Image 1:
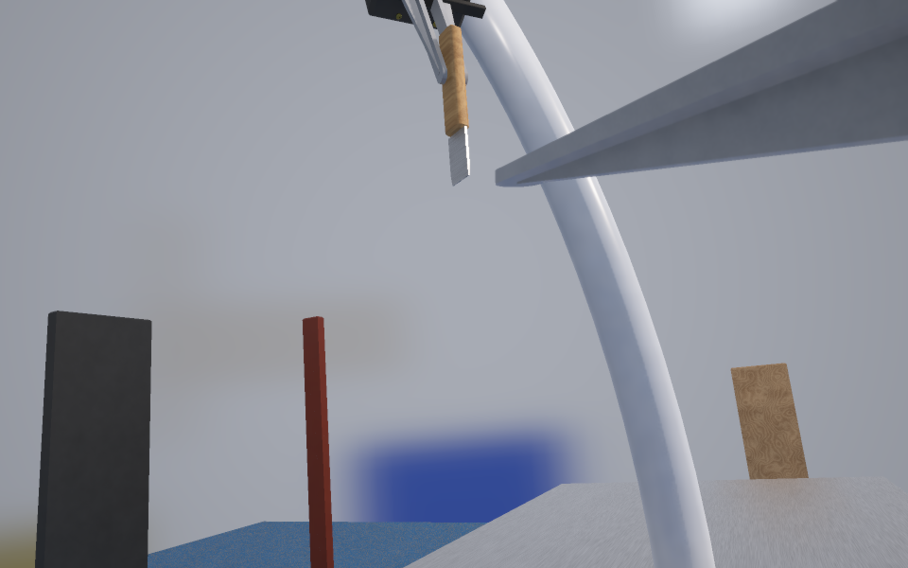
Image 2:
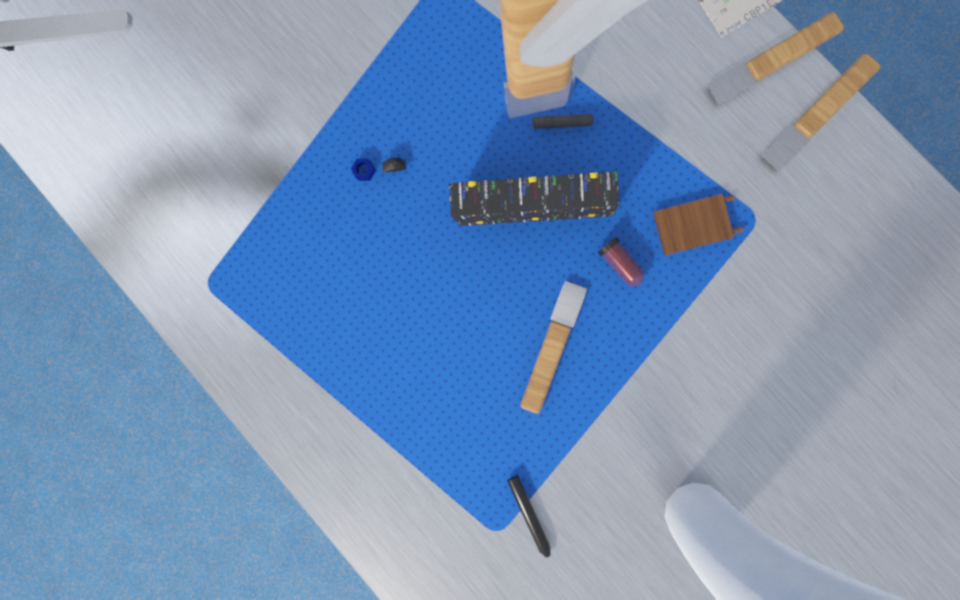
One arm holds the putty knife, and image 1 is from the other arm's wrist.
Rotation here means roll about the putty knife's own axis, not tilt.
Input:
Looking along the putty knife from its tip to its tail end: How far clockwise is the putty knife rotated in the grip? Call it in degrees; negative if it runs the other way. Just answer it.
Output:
10.0
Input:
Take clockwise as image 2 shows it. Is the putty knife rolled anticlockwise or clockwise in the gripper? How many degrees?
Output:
anticlockwise, 10.0 degrees
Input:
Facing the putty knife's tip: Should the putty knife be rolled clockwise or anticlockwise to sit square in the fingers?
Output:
anticlockwise
